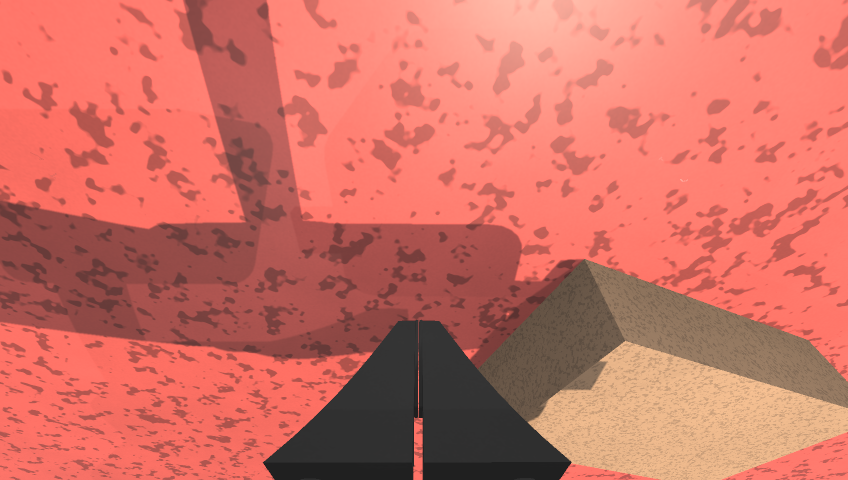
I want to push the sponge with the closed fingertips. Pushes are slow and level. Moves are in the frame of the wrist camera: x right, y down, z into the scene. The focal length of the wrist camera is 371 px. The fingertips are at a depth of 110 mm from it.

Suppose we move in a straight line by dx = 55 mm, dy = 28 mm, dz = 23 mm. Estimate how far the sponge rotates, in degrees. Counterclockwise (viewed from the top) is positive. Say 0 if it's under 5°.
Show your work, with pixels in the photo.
The push goes from [418, 325] to [572, 387].
In the photo, it goes mostly right.
The center of mass is at [652, 391].
The push's line passes below the center of mass.
Pushing right, below the center of mass, turns it counterclockwise.
Answer: 10

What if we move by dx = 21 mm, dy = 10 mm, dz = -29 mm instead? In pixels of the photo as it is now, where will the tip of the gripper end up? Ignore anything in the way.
[513, 404]

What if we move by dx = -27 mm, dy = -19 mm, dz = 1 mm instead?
[329, 262]
